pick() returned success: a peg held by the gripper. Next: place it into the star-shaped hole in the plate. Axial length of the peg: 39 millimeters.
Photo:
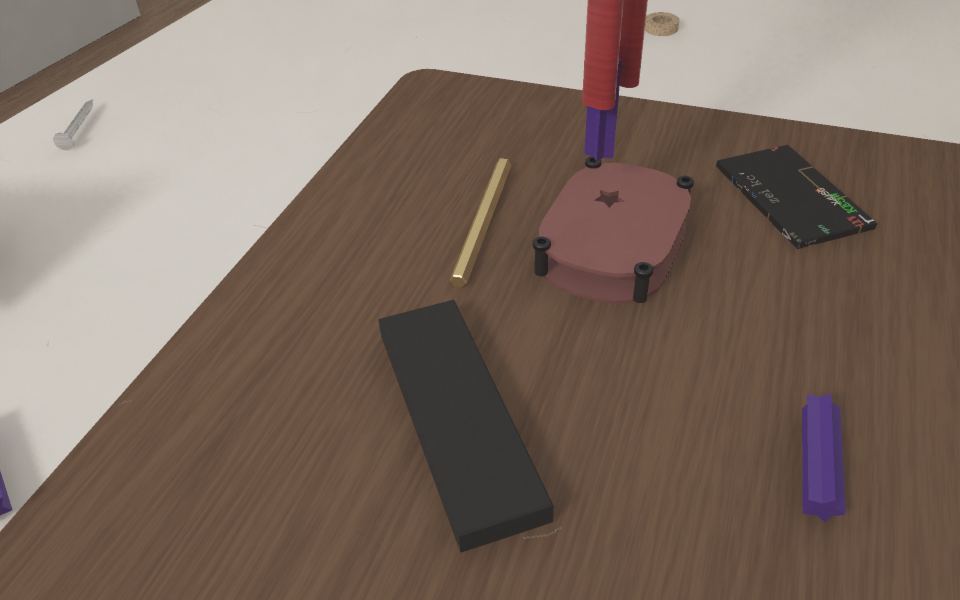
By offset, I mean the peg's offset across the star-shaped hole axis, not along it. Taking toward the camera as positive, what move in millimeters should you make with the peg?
1.1 mm

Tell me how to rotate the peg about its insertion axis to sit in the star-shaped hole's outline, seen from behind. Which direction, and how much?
Counterclockwise, 11 degrees

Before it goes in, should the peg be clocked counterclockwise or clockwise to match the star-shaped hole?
counterclockwise

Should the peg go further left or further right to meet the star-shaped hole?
right

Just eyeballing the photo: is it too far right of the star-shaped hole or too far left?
It's too far left.
